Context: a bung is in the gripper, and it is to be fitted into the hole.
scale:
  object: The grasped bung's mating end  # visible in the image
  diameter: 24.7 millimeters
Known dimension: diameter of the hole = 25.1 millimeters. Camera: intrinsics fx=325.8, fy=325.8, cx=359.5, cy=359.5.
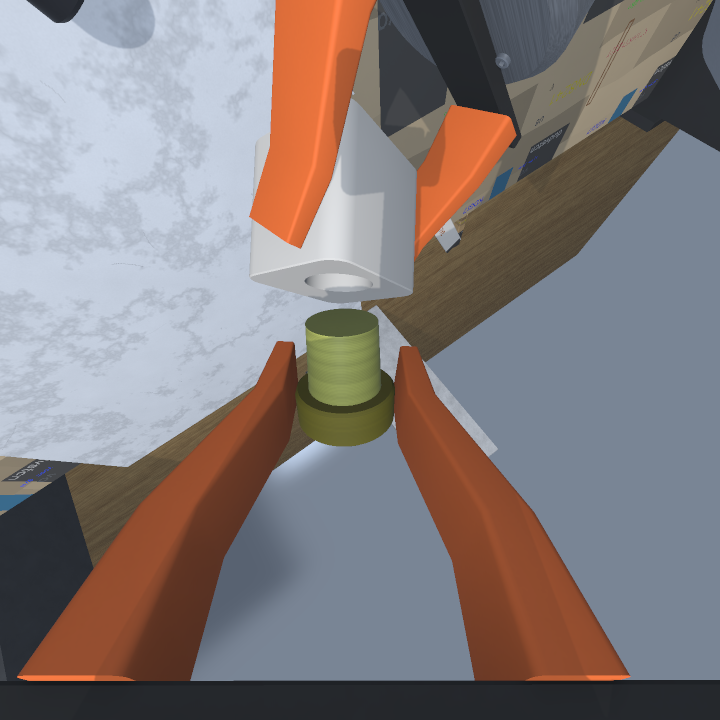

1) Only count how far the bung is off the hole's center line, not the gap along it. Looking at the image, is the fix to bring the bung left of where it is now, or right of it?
The fix is to bring it left.
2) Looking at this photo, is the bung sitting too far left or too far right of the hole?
It's sitting too far right.
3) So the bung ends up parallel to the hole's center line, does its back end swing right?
No
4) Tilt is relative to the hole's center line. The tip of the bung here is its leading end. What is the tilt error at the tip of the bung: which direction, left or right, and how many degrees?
Left, 5°
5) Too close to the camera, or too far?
Too close.
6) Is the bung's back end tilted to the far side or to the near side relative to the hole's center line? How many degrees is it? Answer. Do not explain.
Far side, 31°
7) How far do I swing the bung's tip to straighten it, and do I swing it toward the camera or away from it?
31°, away from the camera
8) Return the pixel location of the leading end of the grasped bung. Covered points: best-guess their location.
(342, 321)
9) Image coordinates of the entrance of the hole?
(339, 283)
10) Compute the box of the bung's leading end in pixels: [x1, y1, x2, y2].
[305, 308, 378, 336]
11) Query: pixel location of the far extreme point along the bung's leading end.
(340, 308)
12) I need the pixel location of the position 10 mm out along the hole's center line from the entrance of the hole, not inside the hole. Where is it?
(337, 310)
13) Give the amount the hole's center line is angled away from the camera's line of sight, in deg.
75°
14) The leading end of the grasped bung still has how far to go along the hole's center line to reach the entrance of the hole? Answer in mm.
16.6 mm
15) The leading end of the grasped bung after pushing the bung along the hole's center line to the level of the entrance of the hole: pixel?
(344, 268)
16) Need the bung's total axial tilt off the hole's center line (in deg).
31°
